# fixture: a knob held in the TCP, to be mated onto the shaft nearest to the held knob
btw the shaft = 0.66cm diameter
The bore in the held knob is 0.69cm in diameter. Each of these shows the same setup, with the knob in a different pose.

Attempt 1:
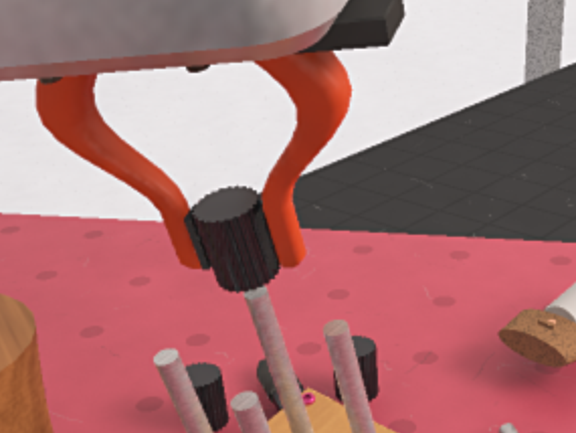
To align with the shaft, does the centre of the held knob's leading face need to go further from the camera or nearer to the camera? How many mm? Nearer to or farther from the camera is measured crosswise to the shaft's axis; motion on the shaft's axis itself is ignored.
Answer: 0 mm

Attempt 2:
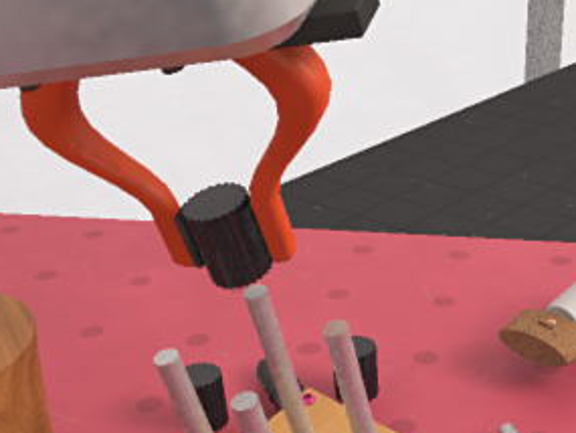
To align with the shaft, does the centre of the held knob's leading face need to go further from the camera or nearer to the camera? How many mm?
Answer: nearer, 2 mm

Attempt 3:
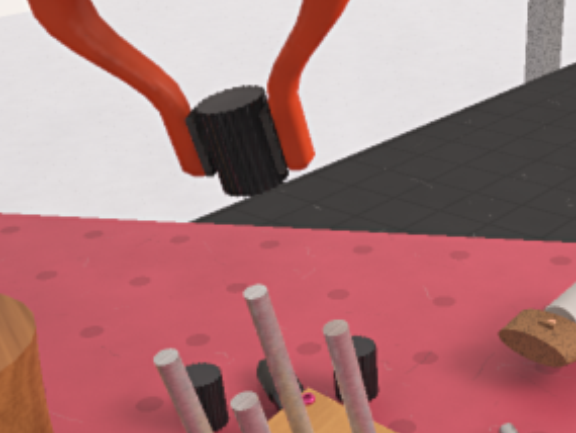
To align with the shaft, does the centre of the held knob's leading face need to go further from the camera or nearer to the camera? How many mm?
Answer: nearer, 3 mm
